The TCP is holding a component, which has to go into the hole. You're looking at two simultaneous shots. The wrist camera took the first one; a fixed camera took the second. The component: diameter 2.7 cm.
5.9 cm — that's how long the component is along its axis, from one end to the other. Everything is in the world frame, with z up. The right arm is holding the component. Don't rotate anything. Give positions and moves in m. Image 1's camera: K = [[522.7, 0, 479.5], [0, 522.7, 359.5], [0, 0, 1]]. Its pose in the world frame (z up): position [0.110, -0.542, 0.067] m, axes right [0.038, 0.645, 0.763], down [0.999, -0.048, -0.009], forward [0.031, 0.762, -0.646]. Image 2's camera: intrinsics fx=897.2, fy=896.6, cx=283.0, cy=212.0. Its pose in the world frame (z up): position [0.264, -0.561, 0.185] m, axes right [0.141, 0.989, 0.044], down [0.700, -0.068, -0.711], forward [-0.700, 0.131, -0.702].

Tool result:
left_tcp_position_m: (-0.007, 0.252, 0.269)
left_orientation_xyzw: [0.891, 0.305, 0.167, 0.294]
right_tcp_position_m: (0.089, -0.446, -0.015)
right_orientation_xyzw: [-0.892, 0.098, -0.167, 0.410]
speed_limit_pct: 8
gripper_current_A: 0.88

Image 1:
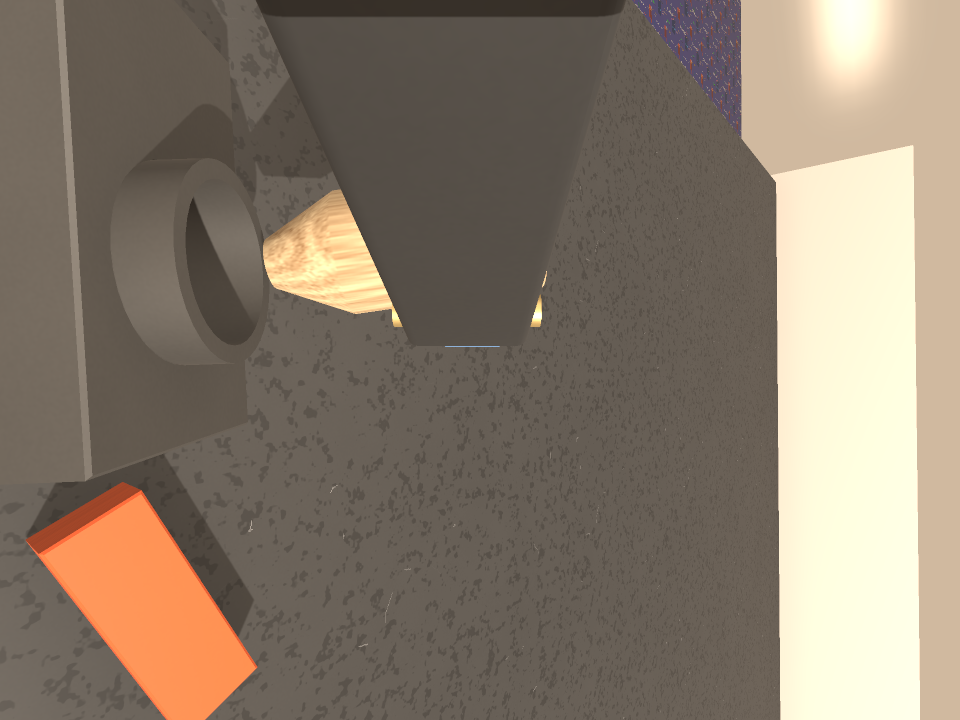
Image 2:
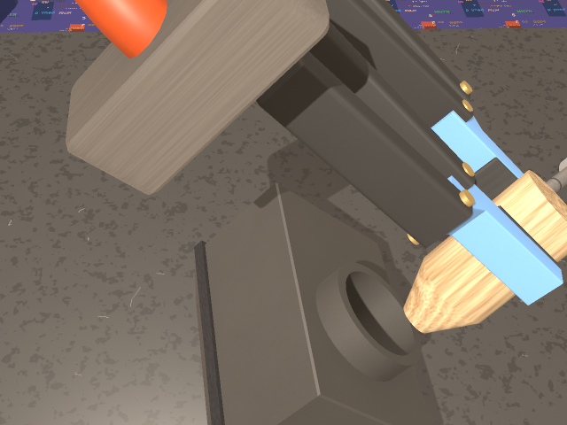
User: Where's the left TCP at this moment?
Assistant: (-0.007, 0.252, 0.269)
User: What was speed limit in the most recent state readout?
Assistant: 8%
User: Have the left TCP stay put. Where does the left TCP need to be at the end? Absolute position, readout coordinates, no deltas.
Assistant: (-0.007, 0.252, 0.269)
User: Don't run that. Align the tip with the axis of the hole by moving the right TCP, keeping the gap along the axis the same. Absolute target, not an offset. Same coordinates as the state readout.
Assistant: (0.091, -0.458, -0.005)
